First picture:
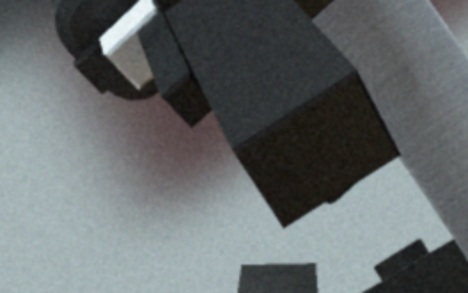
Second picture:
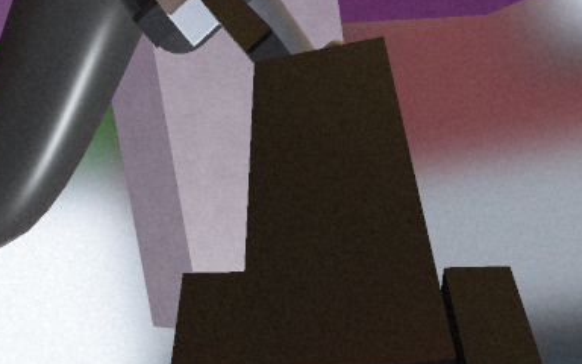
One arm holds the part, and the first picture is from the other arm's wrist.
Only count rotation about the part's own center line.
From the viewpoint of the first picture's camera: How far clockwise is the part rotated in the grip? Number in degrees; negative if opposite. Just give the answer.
10

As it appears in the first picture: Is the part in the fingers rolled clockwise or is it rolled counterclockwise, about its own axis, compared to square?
clockwise
